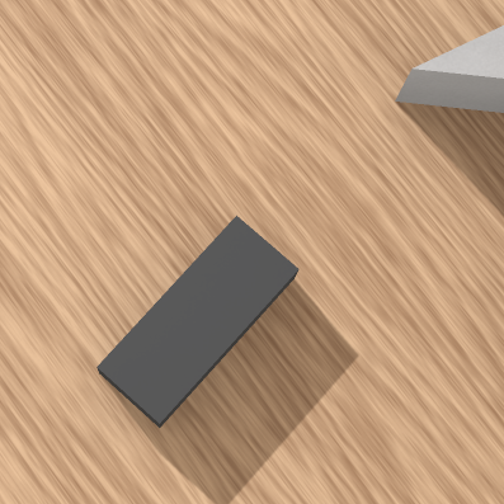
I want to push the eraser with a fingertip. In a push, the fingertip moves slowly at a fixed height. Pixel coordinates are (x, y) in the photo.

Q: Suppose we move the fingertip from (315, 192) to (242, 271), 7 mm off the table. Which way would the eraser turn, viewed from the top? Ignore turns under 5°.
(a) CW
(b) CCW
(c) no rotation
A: c
